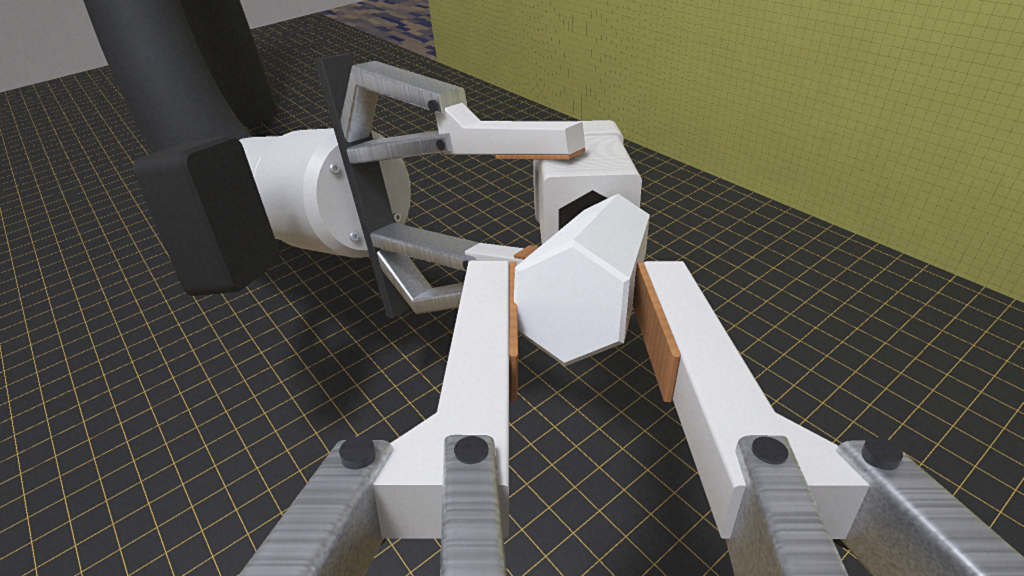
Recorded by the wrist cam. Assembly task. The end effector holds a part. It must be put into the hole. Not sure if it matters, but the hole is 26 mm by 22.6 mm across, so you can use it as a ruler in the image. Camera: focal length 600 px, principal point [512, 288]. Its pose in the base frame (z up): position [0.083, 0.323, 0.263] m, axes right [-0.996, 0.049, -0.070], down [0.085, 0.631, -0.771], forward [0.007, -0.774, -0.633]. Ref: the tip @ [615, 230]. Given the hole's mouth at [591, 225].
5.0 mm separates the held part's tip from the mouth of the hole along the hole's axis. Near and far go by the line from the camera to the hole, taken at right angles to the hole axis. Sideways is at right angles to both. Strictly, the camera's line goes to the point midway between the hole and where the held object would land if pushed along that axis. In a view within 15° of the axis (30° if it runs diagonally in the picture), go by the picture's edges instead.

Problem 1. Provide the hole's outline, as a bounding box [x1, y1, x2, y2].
[558, 192, 624, 257]
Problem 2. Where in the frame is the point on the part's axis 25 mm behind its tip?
[607, 243]
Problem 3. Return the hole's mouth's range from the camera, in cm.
21.0 cm
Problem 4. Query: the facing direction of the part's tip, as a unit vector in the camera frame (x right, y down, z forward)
[0.25, -0.24, 0.94]
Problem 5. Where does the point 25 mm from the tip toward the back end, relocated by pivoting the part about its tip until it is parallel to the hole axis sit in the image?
[627, 265]
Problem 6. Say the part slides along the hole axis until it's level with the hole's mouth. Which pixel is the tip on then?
[613, 224]
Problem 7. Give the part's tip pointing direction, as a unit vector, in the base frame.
[-0.27, -0.86, -0.43]
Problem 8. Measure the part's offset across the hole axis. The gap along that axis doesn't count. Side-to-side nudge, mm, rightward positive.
-7.2 mm
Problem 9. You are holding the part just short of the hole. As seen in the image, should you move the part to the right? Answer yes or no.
No
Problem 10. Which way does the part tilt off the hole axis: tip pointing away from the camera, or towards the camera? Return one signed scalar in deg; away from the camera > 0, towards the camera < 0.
20
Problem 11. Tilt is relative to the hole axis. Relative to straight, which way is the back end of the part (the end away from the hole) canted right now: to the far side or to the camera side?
Camera side
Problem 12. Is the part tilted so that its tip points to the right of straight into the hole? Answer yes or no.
yes
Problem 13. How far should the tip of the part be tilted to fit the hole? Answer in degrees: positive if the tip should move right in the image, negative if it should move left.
-9°
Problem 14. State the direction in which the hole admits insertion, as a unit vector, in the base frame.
[-0.03, -0.99, -0.16]
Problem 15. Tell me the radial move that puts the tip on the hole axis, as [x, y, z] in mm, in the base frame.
[7.5, -0.3, 0.1]
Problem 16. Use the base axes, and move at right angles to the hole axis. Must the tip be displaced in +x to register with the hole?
Yes
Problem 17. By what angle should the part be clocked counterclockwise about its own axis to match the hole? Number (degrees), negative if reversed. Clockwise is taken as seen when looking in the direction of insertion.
2
